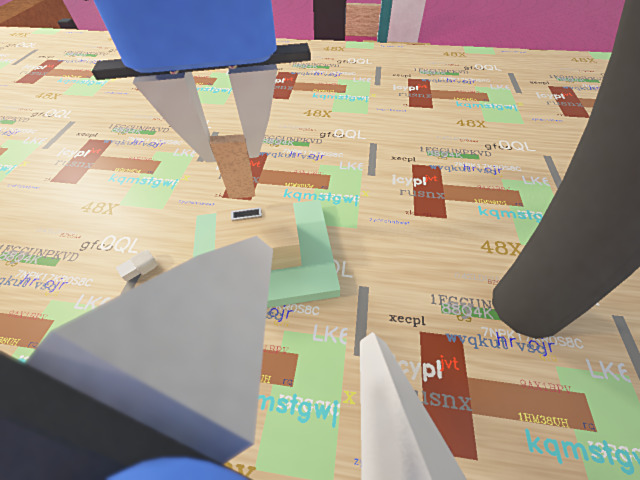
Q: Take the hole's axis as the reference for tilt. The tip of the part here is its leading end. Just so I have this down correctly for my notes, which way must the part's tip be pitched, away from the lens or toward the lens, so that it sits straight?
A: Toward
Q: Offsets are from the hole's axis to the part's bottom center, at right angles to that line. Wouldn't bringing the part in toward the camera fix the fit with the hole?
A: Yes
